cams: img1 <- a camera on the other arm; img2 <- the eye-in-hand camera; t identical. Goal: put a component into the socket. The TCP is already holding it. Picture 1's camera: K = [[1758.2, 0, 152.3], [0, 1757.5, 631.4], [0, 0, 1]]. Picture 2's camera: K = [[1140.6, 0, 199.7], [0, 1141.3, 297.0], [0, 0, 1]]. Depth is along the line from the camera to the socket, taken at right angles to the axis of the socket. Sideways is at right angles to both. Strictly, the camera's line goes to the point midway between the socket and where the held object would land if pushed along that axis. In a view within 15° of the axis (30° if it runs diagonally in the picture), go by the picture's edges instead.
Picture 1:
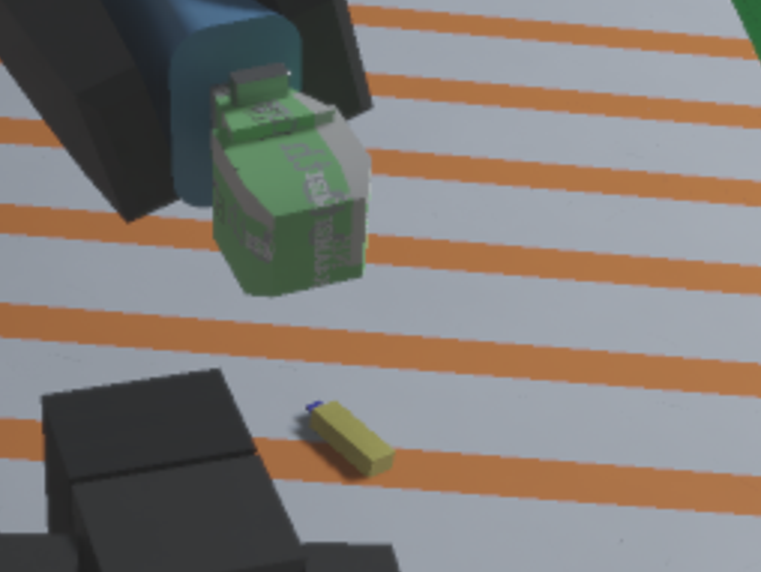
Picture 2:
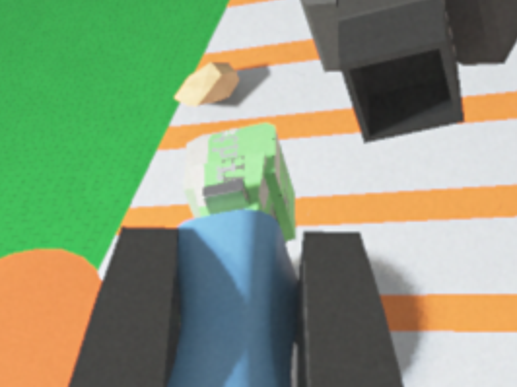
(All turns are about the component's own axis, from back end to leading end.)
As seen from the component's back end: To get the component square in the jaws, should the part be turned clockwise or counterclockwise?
clockwise

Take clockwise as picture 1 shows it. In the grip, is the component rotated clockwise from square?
yes

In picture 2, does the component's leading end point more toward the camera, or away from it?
away

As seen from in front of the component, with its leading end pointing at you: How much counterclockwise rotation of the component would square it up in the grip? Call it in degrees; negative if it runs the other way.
16
